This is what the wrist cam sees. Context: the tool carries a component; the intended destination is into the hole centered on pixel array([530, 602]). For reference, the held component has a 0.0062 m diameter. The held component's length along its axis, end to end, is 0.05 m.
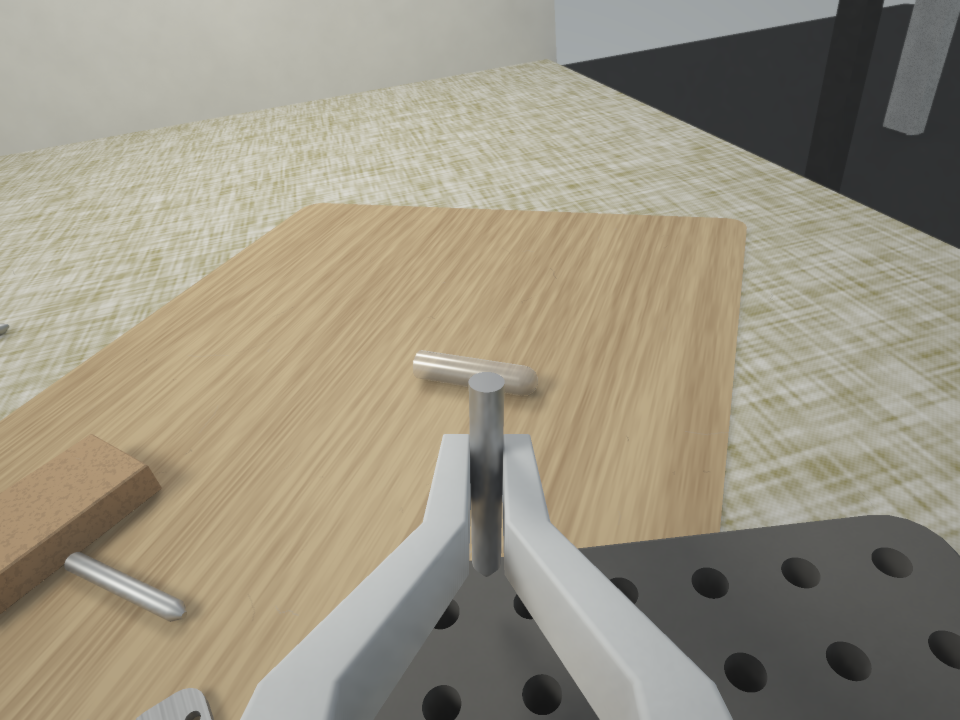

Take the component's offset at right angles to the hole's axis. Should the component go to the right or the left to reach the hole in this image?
The right
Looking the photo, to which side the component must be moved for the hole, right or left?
Right
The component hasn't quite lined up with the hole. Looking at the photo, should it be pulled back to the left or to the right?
It should be pulled back to the right.
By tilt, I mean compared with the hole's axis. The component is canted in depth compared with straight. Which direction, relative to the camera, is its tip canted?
Toward the camera
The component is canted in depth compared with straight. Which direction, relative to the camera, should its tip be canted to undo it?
Away from the camera
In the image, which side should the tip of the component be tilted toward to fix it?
Right
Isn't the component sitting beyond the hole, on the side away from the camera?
Yes
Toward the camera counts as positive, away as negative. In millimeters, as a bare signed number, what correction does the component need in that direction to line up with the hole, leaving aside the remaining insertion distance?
3.9
